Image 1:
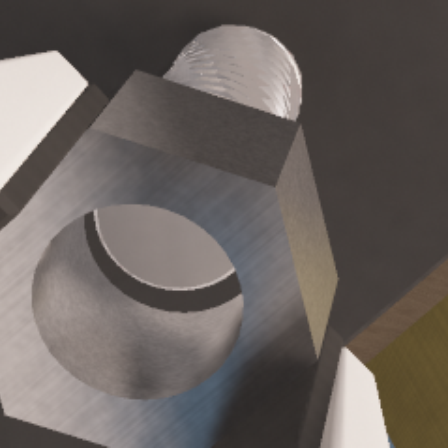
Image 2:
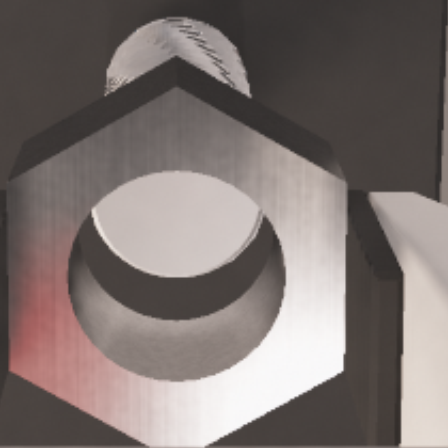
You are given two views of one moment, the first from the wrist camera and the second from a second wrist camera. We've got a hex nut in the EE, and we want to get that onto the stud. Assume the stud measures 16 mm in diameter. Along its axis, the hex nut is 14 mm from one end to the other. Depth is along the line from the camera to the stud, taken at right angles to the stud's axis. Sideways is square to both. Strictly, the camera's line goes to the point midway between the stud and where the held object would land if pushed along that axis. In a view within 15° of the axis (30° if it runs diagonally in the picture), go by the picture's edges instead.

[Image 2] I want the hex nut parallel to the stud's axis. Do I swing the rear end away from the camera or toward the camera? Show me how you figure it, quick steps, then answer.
If it were straight, the hex nut would be seen about 20° from end-on
It's seen about 16° from end-on
Its rear end leans 20 - 16 = 4° toward the camera, so its leading end points away from the camera
So: away

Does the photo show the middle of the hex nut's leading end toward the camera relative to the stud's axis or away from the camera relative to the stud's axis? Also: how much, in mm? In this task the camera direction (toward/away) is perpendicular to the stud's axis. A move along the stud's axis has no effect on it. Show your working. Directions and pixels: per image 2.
Image 2: leading end at [176, 226], stud at [177, 197]
Image 1: leading end at [178, 225], stud at [177, 213]
Let g be the gap along the axis, d the offset away from image 2's camera, and s the offset to the right in image 2
s ≈ -0.1 mm
In image 2 it looks 2.5 mm out along the axis: 0.33 g + 0.94 d = 2.5
In image 1 it looks 0.9 mm out along the axis: 0.42 g - 0.84 d - 0.36 s = 0.9
Solving: g = 4.3 mm, d = 1.1 mm
So: away, 1.1 mm
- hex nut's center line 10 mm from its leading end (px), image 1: [149, 281]
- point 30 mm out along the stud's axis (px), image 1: [98, 384]
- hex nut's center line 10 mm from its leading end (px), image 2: [176, 263]
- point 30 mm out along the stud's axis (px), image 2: [177, 343]
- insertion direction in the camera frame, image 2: [0.00, -0.22, 0.98]
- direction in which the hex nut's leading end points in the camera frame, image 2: [0.00, -0.15, 0.99]
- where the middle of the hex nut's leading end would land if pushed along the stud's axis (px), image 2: [176, 209]
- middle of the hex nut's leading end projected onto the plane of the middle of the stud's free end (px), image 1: [187, 206]

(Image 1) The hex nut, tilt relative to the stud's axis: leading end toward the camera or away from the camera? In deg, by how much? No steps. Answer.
toward, 4 degrees

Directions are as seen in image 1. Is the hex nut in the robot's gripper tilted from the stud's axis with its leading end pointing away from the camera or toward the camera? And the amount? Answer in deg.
toward, 4 degrees
